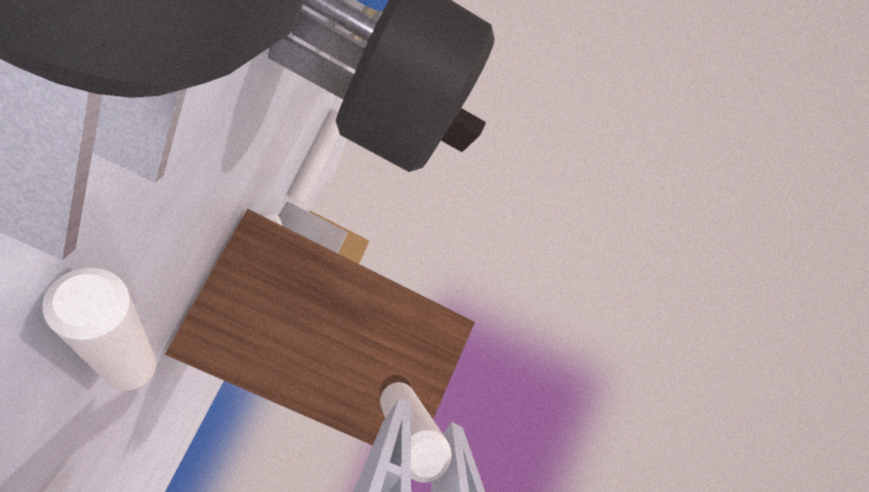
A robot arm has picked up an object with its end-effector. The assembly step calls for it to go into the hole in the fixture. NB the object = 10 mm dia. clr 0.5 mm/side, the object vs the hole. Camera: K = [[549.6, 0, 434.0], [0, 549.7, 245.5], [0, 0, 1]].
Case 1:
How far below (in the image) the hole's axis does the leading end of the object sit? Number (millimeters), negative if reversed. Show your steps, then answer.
Leading end at (397, 399), hole at (395, 391)
Gap along the axis ≈ 32.2 mm
Pushed straight in, it lands at (379, 386)
Its miss has a component of 5.1 px up in the image
Scale that way ≈ 3.0 px/mm
Offset = 5.1 / 3.0 = 1.7 mm
Answer: -1.7
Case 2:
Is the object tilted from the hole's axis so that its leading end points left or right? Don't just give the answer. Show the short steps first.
Leading end at (397, 399)
50 mm back along its center line: (426, 456)
If it were straight, that would be at (446, 432)
The difference has a component of 19.9 px left
At about 4.9 px/mm, that's 19.9 / 4.9 = 4.1 mm
Its rear end leans asin(4.1 / 50) = 5° that way, so its leading end points right
Answer: right
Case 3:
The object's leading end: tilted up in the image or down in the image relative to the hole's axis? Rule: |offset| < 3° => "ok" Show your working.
Leading end at (397, 399)
50 mm back along its center line: (426, 456)
If it were straight, that would be at (446, 432)
The difference has a component of 23.5 px down in the image
At about 5.28 px/mm, that's 23.5 / 5.28 = 4.5 mm
Its rear end leans asin(4.5 / 50) = 5° that way, so its leading end points up in the image
Answer: up
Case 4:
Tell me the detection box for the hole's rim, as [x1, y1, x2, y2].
[379, 374, 411, 408]
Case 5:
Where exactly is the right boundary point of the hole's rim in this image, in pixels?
(411, 390)
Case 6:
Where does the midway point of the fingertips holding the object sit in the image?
(423, 424)
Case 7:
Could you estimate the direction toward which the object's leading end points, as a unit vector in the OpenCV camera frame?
[-0.18, 0.05, 0.98]
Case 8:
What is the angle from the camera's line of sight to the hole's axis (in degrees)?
13°
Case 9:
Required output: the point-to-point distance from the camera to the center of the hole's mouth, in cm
19.6 cm
